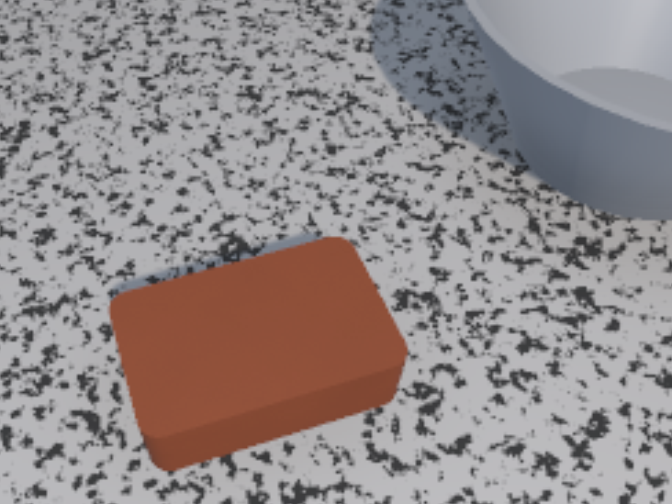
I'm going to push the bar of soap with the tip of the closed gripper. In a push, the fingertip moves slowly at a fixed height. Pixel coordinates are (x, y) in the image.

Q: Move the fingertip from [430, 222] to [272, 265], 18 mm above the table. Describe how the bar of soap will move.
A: It slides, and turns counterclockwise by about 20° (seen from above).
